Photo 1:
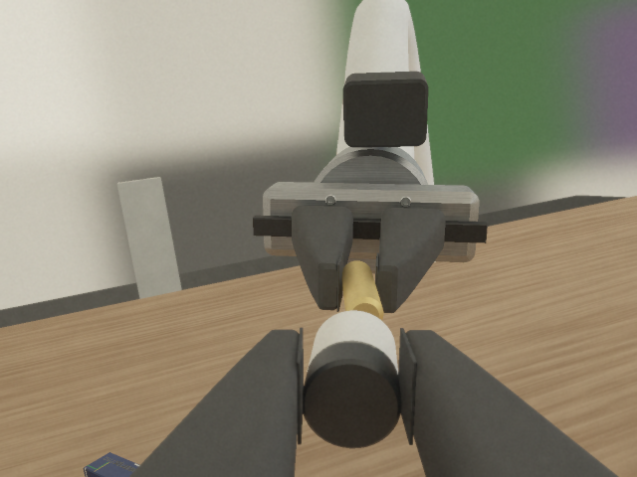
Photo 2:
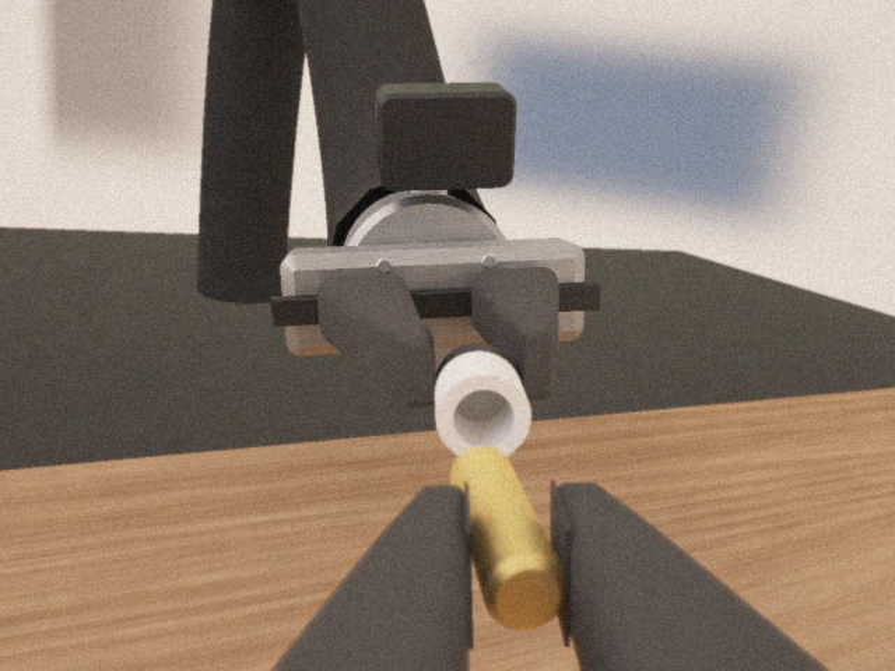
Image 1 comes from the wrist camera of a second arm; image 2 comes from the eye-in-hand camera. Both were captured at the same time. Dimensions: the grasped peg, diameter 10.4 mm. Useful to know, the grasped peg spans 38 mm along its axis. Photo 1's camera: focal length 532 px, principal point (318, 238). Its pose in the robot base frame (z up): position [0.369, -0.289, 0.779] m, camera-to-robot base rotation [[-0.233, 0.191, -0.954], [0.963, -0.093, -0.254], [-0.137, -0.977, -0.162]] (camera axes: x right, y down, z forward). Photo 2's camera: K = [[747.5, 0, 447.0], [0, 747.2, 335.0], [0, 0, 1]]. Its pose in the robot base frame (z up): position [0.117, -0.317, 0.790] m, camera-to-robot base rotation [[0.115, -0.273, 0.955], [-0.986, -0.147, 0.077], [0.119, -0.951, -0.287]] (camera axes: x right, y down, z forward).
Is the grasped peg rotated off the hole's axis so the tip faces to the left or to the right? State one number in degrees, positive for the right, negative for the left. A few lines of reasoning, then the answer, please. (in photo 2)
Tip at (480, 472)
30 mm back along its center line: (515, 565)
If it were straight, that would be at (495, 566)
The difference has a component of 19.7 px to the right
At about 7.74 px/mm, that's 19.7 / 7.74 = 2.5 mm
Its tail end leans asin(2.5 / 30) = 5° that way, so its tip points to the left
So: -5

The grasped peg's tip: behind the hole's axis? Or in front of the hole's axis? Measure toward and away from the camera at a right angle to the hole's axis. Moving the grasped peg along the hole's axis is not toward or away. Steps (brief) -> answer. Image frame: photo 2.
Photo 2: tip at (480, 472), hole at (483, 418)
Photo 1: tip at (365, 316), hole at (354, 348)
Let g be the gap along the axis, d the offset away from photo 2's camera, and s the offset to the right in photo 2
s ≈ -2.5 mm
In photo 2 it looks 8.6 mm out along the axis: 0.34 g + 0.94 d + 0.02 s = 8.6
In photo 1 it looks 8.7 mm out along the axis: 0.43 g - 0.9 d + 0.11 s = 8.7
Solving: g = 22.8 mm, d = 0.9 mm
So: behind
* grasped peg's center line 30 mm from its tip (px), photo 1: (358, 281)
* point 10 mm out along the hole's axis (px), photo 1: (355, 330)
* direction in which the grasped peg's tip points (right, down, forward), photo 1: [-0.01, 0.24, -0.97]
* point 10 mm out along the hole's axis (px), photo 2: (487, 437)
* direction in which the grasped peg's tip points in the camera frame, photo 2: [-0.11, -0.22, 0.97]
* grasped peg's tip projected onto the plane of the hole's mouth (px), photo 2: (472, 425)
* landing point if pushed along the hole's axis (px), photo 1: (364, 353)

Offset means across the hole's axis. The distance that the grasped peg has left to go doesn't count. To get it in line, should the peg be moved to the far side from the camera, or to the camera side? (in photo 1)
To the camera side, 1.2 mm.

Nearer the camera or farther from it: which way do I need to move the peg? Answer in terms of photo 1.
Nearer the camera.

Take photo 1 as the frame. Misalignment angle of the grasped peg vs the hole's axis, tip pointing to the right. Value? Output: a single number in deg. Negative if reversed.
5

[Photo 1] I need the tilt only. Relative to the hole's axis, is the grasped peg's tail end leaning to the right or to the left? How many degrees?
left, 5°
